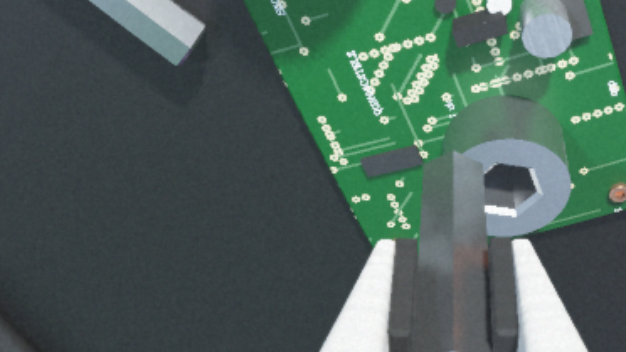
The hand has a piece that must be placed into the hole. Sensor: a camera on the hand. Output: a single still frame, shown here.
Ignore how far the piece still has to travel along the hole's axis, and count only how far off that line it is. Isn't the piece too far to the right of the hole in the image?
No
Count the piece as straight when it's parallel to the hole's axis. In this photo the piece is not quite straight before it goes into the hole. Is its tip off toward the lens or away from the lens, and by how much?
Away from the lens, 2°
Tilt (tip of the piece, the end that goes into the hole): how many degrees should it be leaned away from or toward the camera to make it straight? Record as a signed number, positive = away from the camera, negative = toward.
-2°
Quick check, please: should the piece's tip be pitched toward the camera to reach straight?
Yes
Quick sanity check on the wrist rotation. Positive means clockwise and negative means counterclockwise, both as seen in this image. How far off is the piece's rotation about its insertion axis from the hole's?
18°
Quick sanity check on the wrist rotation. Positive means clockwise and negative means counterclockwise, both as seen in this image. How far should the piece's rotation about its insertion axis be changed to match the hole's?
-18°
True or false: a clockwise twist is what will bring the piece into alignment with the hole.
False
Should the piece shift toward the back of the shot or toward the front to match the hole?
Toward the back
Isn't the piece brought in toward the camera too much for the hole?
Yes
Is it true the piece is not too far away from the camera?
Yes
